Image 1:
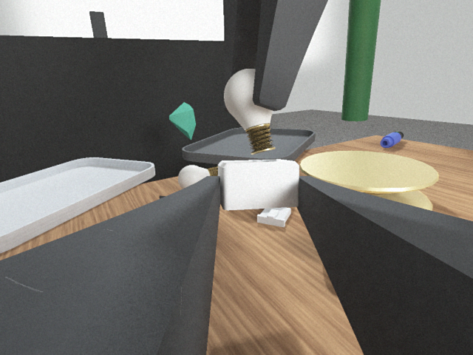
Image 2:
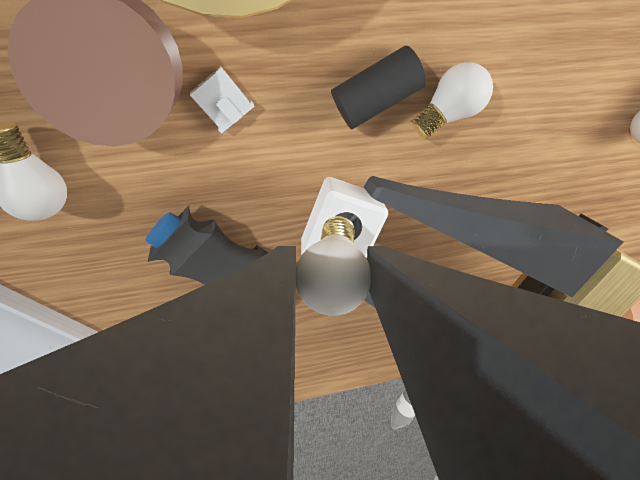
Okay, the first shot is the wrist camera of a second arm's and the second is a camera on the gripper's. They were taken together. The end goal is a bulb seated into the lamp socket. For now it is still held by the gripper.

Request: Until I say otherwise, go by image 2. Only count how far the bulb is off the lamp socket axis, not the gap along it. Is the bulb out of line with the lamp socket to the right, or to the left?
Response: left

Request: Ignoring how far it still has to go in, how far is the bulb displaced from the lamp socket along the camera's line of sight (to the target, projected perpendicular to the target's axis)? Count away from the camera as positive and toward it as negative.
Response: -2 mm

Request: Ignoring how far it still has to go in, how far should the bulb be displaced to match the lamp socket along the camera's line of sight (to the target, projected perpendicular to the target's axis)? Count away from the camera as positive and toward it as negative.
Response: +2 mm

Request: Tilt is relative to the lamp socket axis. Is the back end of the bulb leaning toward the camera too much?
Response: No

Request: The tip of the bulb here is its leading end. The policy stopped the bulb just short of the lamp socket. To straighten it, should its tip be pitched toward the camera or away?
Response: Its tip should be pitched away from the camera.

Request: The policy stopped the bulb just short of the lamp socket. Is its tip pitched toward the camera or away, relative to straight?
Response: Its tip is pitched toward the camera.

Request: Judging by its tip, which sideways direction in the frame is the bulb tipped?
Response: Right

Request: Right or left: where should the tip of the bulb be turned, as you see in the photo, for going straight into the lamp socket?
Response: left
